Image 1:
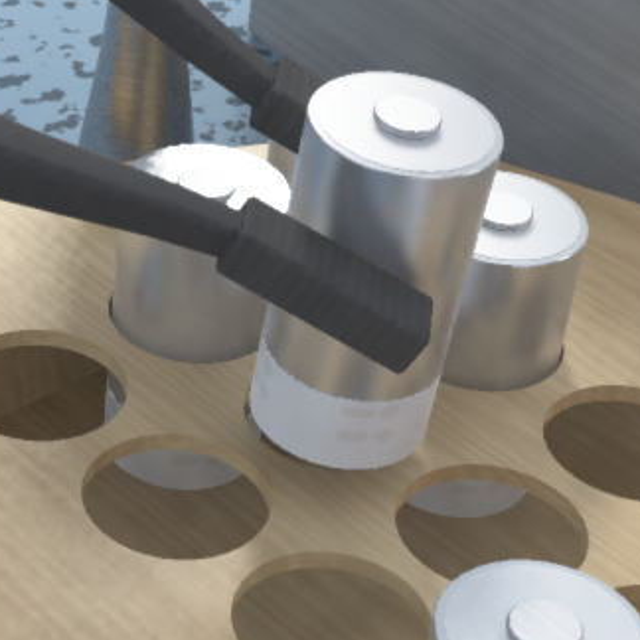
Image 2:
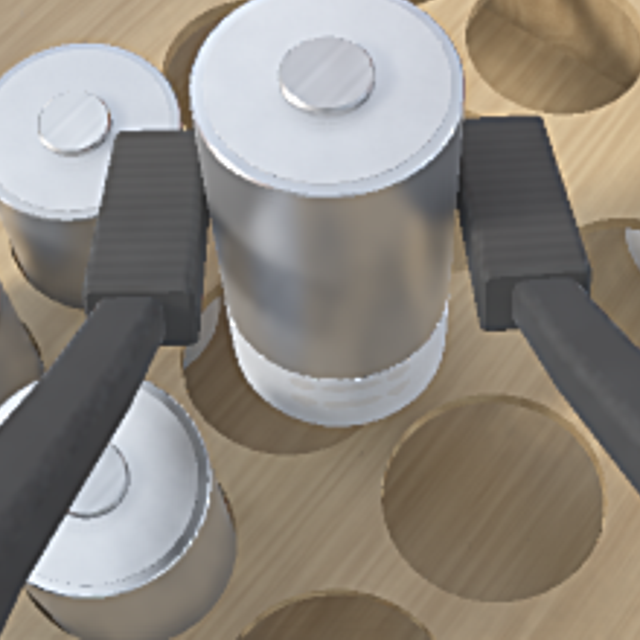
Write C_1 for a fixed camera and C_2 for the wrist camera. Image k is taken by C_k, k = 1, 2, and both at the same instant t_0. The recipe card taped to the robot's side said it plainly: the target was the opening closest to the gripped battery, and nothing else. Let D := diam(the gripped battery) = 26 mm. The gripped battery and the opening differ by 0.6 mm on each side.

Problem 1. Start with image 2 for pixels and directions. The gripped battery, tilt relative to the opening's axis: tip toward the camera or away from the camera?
Toward

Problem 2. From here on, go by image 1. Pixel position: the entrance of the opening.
(333, 412)

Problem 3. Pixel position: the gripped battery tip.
(337, 412)

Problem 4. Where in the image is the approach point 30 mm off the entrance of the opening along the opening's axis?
(359, 248)

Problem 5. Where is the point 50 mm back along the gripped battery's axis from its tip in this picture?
(406, 121)

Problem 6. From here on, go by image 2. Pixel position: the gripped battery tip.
(339, 332)

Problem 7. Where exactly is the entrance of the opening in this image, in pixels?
(287, 355)

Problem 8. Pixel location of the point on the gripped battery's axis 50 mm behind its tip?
(327, 80)

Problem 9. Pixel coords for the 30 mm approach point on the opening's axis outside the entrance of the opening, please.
(272, 243)

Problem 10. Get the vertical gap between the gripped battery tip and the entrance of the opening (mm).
5.4 mm

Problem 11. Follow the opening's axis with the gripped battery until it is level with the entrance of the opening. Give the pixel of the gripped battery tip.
(340, 349)

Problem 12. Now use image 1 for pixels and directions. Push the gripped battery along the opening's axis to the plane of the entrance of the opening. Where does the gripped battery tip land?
(332, 440)

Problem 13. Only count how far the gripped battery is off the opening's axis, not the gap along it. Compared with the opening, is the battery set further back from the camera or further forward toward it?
Further forward

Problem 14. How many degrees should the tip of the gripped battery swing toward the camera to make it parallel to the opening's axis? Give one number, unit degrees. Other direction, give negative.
0
